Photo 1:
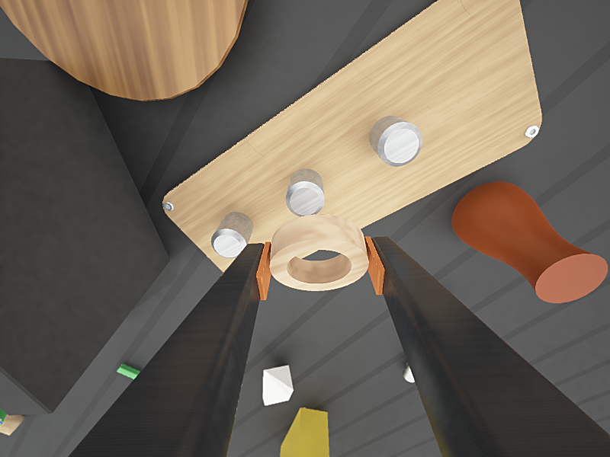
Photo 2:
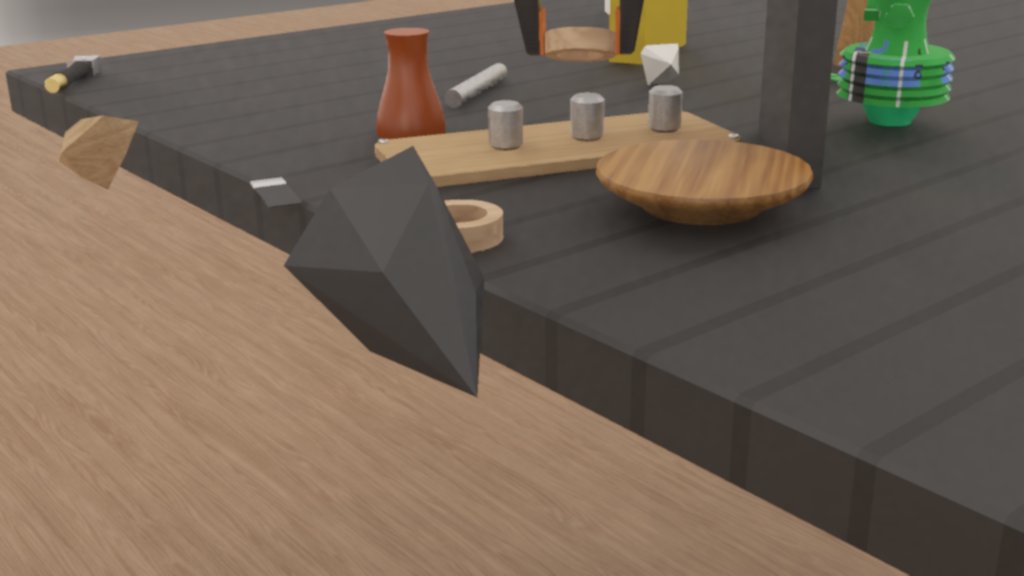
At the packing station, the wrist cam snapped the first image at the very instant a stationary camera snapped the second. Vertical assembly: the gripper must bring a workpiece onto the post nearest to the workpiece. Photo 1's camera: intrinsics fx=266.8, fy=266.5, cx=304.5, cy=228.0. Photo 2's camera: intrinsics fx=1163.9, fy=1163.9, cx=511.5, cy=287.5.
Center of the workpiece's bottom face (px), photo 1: [317, 244]
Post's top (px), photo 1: [304, 201]
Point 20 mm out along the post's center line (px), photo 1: [303, 224]
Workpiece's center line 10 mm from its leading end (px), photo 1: [319, 267]
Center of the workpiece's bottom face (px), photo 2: [580, 55]
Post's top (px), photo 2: [587, 95]
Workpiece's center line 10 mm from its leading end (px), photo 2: [580, 35]
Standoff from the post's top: 17.7 mm
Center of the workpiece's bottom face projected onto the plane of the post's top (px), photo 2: [580, 90]
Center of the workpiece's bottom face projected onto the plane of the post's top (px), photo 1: [317, 222]
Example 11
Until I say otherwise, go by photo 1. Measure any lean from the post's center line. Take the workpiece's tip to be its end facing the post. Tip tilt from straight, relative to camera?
21° toward the camera.
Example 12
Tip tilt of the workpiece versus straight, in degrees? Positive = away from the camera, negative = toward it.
-21°
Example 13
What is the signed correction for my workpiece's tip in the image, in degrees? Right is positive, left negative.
3°
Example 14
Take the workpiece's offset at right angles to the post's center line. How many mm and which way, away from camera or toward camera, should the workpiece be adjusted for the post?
9.8 mm toward the camera.
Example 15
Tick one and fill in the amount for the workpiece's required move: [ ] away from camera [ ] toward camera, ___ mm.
Toward camera, 9.8 mm
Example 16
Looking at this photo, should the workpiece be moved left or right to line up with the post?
It should be moved left.
